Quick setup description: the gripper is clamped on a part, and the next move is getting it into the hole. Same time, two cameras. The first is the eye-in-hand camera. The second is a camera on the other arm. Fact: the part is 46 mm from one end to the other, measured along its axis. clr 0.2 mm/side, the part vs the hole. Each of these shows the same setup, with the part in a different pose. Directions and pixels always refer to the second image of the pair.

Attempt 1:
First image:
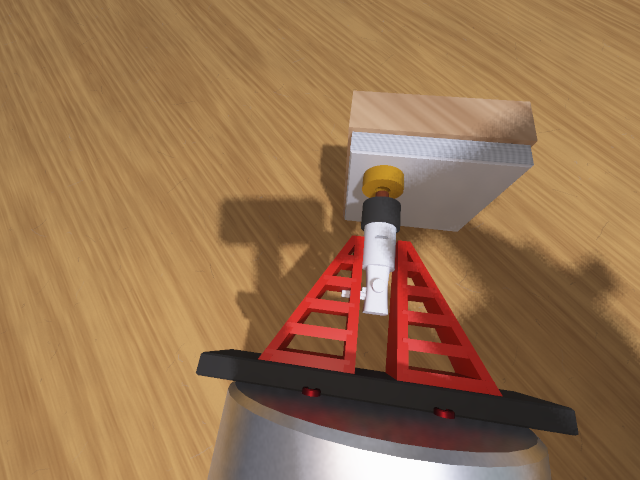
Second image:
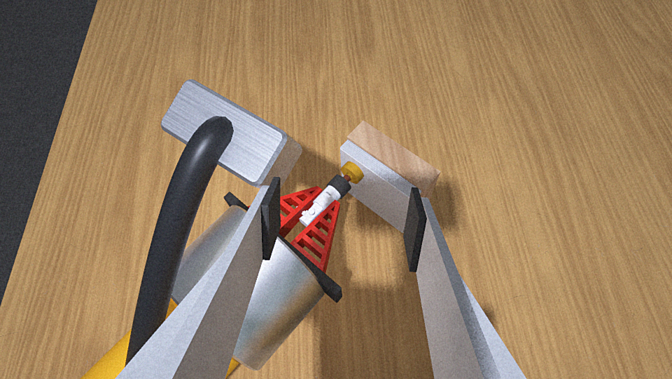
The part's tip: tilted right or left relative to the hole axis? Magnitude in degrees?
0°

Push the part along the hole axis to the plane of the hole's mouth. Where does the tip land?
(349,175)

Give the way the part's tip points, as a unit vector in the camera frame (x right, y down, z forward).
[0.65, -0.69, 0.32]

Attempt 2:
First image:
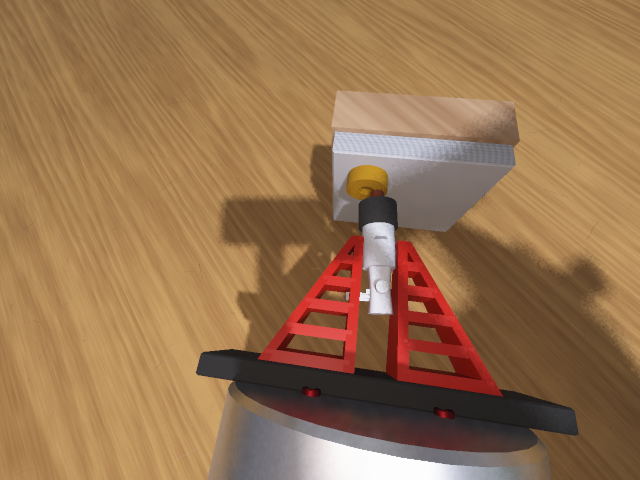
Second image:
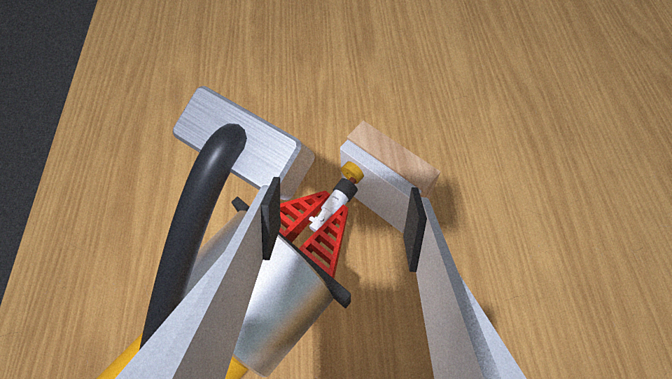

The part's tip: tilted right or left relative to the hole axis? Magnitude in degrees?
Left, 5°

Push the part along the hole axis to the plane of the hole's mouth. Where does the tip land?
(354,178)

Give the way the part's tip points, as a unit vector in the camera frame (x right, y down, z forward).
[0.59, -0.74, 0.32]

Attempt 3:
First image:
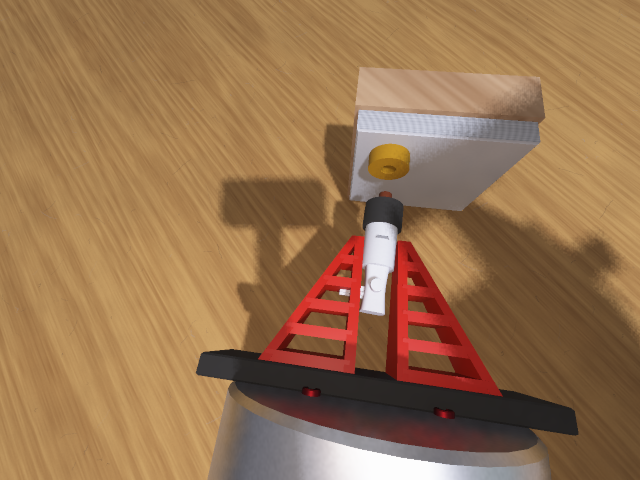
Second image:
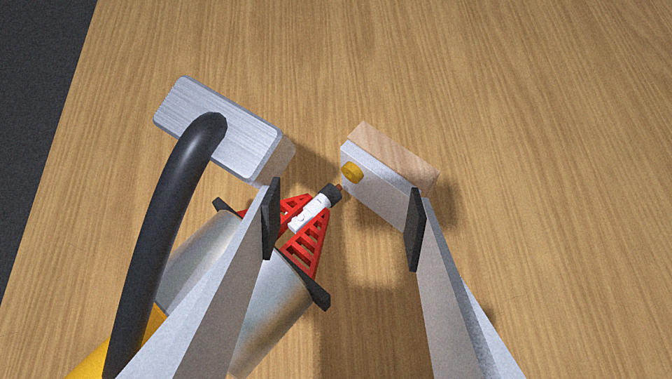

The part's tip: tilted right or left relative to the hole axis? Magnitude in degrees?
Right, 4°

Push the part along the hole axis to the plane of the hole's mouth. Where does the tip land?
(349,176)

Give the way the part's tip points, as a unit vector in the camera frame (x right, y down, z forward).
[0.70, -0.61, 0.37]

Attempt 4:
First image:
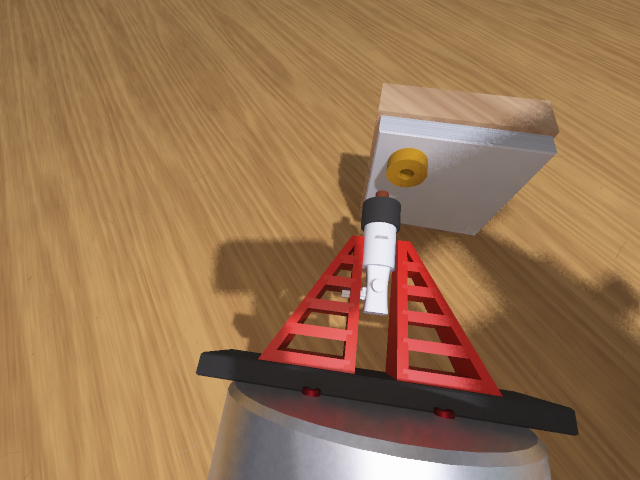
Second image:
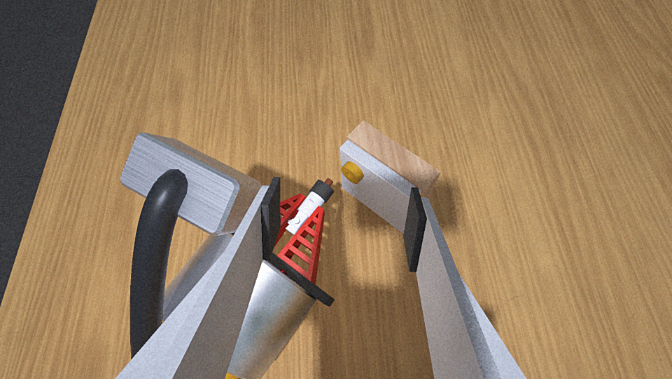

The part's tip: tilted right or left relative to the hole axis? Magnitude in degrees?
Left, 7°

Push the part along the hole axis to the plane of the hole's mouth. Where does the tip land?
(340,169)

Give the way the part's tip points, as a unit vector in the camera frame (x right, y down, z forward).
[0.59, -0.78, 0.22]

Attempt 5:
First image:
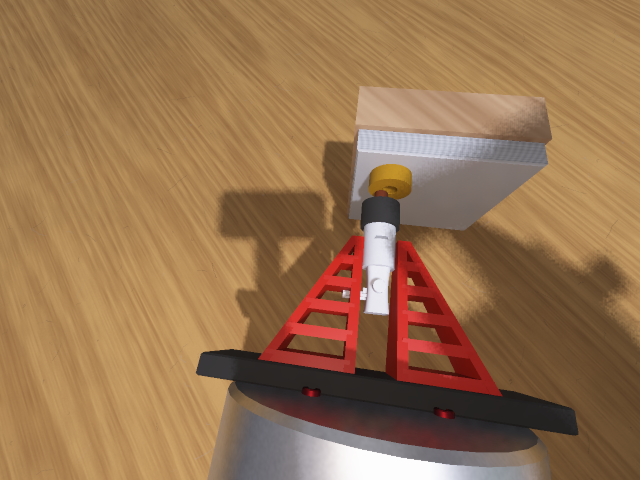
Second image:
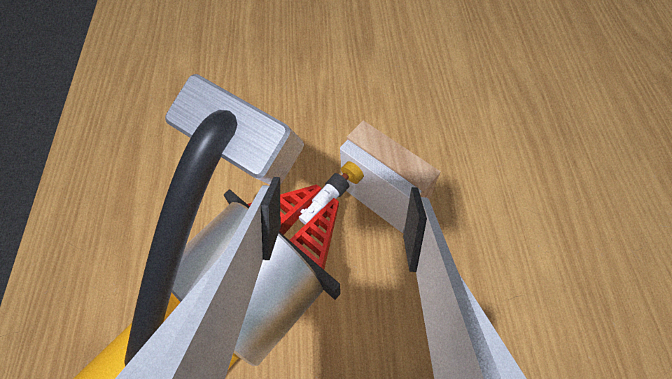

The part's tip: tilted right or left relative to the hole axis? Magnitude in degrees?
Left, 1°

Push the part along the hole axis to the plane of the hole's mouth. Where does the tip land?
(346,175)

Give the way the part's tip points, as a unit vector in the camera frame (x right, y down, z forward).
[0.64, -0.69, 0.33]

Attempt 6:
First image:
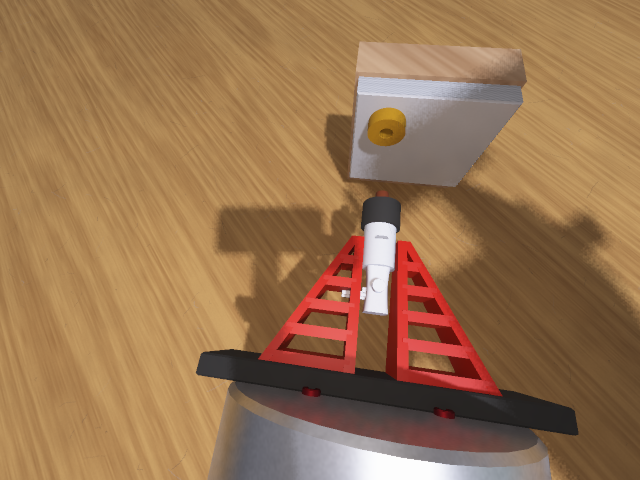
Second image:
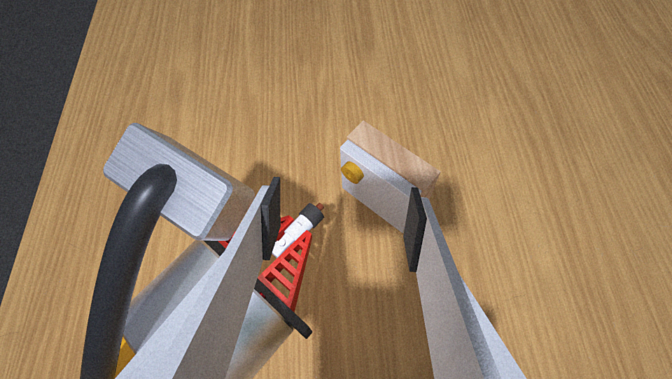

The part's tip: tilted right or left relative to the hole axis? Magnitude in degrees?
0°

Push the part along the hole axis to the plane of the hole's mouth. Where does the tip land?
(349,175)

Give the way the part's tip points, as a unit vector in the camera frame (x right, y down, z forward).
[0.66, -0.68, 0.32]
